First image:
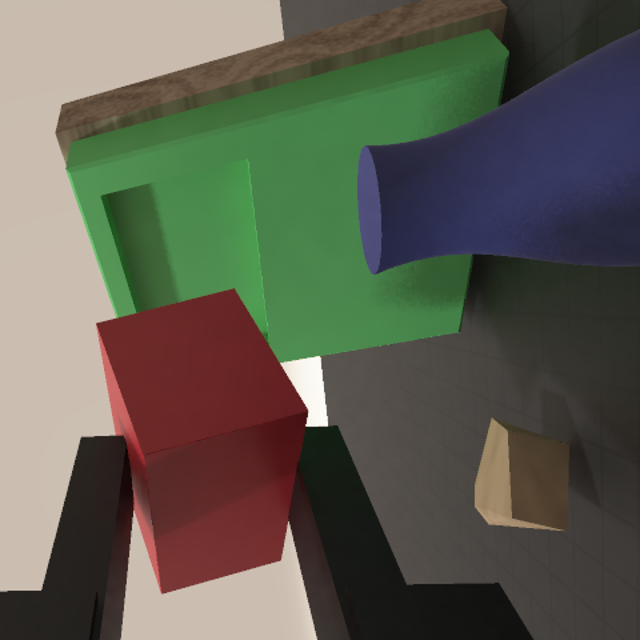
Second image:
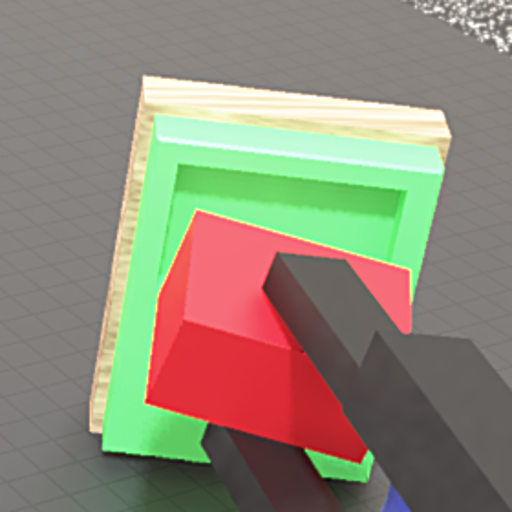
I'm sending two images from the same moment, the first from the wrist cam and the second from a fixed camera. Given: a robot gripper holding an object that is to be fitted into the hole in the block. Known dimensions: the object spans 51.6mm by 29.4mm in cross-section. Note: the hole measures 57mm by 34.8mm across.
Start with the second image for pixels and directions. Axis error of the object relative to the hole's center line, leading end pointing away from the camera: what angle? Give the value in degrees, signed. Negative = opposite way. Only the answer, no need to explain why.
-14.1
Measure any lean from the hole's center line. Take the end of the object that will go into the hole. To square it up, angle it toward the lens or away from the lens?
Away from the lens
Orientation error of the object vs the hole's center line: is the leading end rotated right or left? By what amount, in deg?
8.8° right
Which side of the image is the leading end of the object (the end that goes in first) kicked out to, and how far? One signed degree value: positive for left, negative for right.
-8.8°
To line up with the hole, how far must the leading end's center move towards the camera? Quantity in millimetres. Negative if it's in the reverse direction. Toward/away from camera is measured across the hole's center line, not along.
-8
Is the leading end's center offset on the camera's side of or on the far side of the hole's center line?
Camera's side
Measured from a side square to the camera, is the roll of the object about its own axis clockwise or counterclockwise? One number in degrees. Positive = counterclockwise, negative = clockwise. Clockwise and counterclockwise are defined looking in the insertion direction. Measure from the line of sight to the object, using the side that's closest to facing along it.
-16.7
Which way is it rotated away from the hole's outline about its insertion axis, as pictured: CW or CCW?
CW
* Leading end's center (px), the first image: (171, 394)
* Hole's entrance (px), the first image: (194, 280)
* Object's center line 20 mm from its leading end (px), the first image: (198, 456)
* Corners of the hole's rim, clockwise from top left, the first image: (100, 195), (247, 158), (270, 350), (154, 370)
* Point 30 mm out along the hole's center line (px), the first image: (197, 356)
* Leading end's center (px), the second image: (281, 282)
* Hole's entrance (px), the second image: (279, 238)
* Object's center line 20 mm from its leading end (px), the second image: (277, 342)
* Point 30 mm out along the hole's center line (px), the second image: (289, 295)
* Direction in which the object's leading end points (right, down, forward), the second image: [0.18, -0.70, 0.69]
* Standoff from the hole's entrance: 38 mm
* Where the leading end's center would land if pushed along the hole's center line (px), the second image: (270, 211)
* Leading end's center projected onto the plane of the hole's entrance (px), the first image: (170, 297)
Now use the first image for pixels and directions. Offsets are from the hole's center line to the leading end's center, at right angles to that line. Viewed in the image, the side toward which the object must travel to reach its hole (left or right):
Right
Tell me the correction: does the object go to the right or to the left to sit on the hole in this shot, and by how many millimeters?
To the right, 6 millimeters
